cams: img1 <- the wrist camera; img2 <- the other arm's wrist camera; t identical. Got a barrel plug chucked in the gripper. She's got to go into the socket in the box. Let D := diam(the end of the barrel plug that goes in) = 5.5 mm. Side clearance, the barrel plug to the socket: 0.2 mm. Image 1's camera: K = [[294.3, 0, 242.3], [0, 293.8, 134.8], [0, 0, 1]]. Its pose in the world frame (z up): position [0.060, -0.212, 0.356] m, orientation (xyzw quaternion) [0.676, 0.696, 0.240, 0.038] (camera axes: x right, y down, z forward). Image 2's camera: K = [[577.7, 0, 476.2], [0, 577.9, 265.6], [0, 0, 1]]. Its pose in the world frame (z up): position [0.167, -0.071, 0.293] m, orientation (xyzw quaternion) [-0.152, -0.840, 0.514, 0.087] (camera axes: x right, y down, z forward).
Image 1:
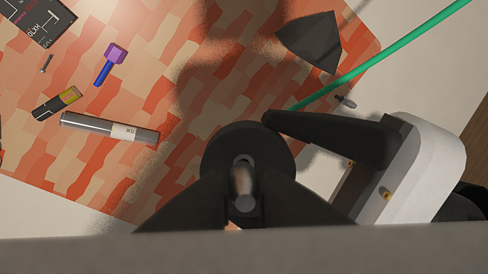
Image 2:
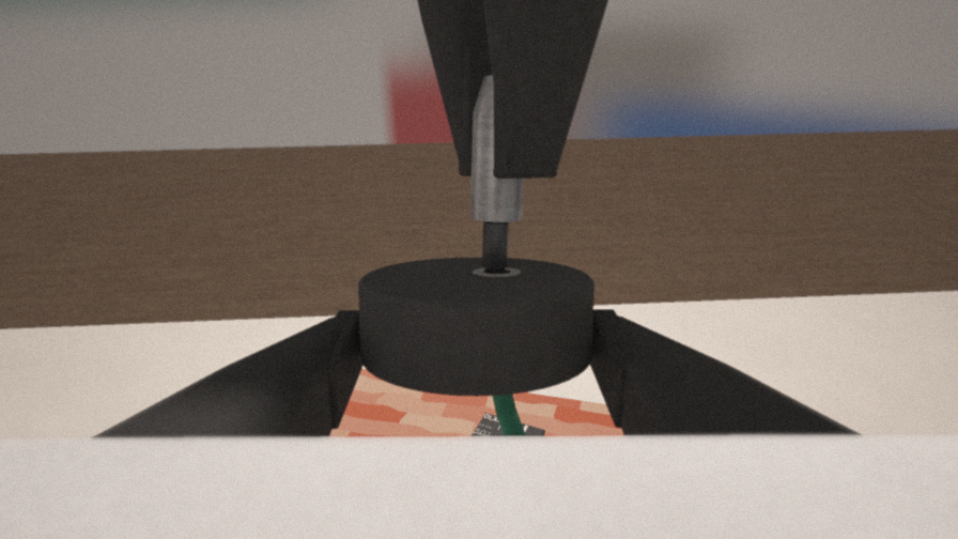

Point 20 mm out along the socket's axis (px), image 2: x=497, y=176
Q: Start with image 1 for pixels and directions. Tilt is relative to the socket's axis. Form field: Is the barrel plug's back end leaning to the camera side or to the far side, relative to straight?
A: The back end leans 1.5° to the camera side.
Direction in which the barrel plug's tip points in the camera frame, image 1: [-0.04, -0.25, 0.97]
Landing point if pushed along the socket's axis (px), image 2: x=494, y=270
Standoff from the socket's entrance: 0.2 mm
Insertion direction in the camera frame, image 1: [-0.01, -0.28, 0.96]
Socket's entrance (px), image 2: x=496, y=271
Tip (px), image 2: x=494, y=269
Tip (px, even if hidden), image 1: x=241, y=164
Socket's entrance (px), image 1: x=243, y=164
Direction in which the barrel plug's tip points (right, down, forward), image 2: [-0.03, 0.98, 0.20]
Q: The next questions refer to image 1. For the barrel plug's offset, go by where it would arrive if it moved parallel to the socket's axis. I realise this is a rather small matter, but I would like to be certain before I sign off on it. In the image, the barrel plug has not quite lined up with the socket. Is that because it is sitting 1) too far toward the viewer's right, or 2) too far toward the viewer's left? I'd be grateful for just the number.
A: 2
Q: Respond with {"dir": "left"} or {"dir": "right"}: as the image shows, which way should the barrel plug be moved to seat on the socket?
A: {"dir": "right"}
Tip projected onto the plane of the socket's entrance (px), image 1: x=241, y=164
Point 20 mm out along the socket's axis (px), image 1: x=244, y=182
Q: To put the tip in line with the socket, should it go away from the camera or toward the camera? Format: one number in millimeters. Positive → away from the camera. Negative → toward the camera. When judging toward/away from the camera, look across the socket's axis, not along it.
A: 0.0
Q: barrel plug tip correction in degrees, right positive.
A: 1.6
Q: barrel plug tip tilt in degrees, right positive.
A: -1.6
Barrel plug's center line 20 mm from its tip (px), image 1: x=243, y=181
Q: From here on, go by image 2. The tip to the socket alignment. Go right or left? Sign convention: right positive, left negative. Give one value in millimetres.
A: 0.5
